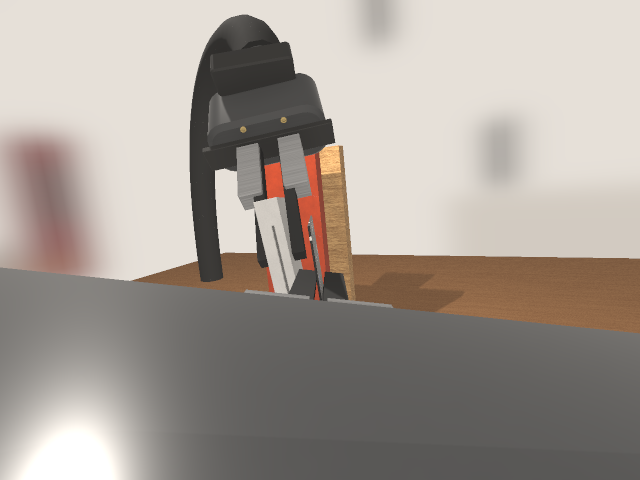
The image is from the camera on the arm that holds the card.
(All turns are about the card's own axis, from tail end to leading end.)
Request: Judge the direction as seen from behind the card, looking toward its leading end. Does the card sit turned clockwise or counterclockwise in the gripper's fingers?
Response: Counterclockwise

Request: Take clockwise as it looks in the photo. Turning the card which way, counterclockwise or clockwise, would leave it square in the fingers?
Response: Clockwise

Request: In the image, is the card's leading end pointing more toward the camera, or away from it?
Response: Away
